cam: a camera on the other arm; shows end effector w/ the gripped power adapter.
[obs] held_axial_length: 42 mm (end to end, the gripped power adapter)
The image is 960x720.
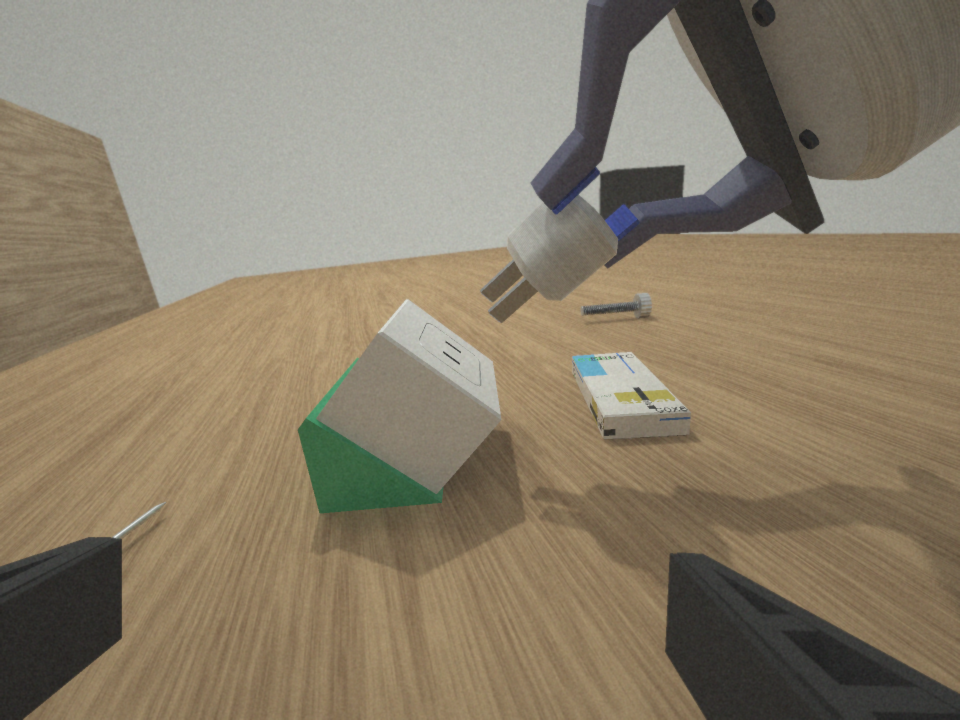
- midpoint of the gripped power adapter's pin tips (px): (489,307)
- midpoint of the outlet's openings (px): (452,352)
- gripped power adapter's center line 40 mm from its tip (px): (586,218)
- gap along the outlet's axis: 21 mm
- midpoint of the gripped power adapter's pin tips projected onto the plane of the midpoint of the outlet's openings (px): (452,354)

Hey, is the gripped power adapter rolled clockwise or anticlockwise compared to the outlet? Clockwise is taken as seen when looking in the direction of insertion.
anticlockwise

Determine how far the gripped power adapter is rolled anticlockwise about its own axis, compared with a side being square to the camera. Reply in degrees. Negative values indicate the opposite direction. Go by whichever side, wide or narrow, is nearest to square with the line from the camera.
32.4

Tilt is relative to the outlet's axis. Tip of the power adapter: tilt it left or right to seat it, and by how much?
Right by 9.1°

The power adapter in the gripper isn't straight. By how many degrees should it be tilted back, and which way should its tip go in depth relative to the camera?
6.2°, tip toward the camera

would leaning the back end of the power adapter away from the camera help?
yes
